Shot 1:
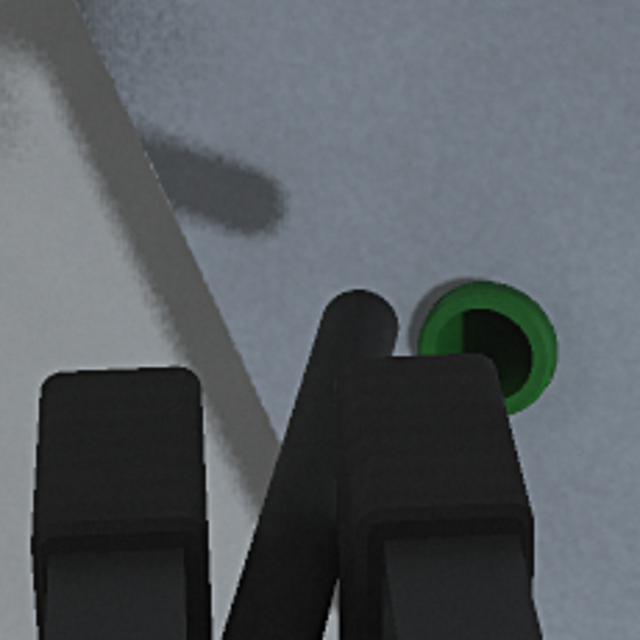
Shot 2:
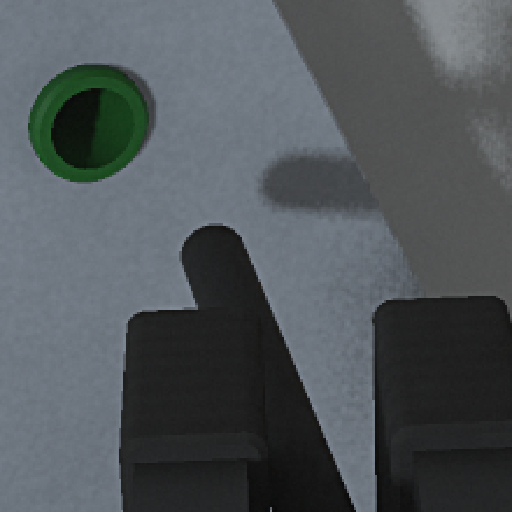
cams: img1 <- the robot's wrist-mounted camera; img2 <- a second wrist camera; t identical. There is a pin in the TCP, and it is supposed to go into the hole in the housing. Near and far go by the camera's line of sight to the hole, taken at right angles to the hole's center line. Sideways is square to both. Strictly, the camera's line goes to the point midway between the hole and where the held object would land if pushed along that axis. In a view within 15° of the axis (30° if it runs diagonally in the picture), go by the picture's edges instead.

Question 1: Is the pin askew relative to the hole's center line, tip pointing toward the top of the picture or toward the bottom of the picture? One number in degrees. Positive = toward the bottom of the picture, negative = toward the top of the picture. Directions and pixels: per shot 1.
0
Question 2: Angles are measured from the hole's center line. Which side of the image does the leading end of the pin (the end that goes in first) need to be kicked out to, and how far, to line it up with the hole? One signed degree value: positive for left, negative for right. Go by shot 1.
-10°
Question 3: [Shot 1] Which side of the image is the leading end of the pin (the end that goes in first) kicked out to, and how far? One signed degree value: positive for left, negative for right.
10°
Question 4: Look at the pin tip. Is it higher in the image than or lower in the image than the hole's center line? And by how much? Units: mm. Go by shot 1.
Higher, 6.2 mm
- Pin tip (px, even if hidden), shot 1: [360, 322]
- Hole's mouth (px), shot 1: [483, 355]
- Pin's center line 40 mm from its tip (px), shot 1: [282, 602]
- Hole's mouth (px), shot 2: [93, 129]
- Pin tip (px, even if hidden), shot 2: [211, 249]
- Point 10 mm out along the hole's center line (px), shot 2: [133, 180]
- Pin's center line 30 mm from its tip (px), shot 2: [290, 452]
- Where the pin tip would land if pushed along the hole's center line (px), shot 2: [161, 187]
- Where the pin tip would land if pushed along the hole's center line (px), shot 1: [408, 261]
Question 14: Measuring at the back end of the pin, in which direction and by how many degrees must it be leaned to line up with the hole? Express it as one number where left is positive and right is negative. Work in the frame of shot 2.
-9°
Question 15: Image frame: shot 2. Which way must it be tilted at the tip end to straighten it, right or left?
left
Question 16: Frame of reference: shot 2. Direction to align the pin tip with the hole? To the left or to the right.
Left
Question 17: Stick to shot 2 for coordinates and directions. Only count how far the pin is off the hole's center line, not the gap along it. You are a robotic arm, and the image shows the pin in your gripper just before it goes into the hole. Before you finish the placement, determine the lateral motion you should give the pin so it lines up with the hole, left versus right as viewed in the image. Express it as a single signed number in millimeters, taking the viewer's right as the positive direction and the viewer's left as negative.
-1.3 mm
